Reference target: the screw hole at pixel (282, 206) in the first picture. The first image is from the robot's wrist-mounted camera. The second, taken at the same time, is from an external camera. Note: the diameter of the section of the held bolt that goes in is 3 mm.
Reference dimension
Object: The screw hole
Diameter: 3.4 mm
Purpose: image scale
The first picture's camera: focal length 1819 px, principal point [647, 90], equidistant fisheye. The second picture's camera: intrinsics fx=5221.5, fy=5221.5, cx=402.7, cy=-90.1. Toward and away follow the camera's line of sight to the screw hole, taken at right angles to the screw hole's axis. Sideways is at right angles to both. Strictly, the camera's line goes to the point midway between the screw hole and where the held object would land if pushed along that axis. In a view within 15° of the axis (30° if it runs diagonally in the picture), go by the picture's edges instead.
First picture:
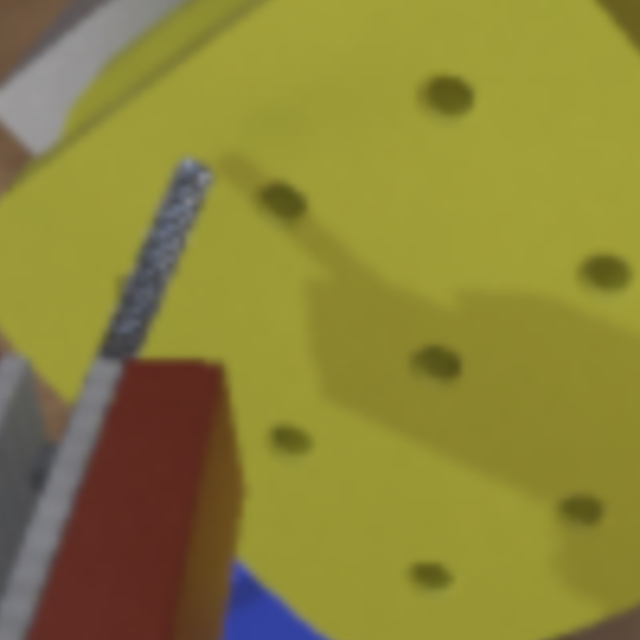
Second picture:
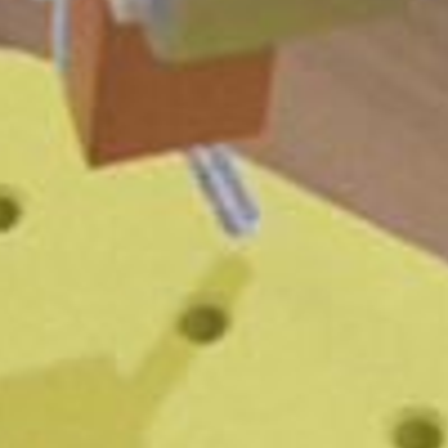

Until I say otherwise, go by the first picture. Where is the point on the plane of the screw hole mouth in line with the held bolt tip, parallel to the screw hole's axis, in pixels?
[207, 150]
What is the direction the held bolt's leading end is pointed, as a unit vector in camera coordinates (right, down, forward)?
[0.20, -0.76, 0.62]
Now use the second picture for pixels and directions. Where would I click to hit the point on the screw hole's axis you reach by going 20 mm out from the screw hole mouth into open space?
[199, 115]
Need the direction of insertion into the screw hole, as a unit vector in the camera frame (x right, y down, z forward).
[-0.02, 0.70, 0.72]
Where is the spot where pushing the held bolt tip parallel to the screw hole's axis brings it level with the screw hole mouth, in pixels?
[241, 245]
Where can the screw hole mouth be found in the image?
[202, 318]
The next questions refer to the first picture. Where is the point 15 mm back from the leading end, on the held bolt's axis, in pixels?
[123, 342]
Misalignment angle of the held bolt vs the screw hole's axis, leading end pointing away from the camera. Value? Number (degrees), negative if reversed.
-17
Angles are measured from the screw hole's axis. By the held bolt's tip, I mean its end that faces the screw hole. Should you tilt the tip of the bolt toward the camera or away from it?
away
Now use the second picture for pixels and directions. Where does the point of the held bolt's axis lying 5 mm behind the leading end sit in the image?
[216, 177]
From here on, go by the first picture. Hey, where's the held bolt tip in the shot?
[195, 169]
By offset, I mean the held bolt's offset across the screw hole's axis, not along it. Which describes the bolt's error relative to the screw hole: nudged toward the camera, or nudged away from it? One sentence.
It's nudged toward the camera.
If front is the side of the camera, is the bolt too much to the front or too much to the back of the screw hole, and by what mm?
Too much to the front, 1 mm.
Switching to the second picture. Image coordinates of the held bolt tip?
[240, 221]
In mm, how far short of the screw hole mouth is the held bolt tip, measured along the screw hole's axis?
2 mm
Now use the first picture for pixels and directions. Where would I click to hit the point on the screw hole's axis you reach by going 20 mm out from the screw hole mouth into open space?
[184, 380]
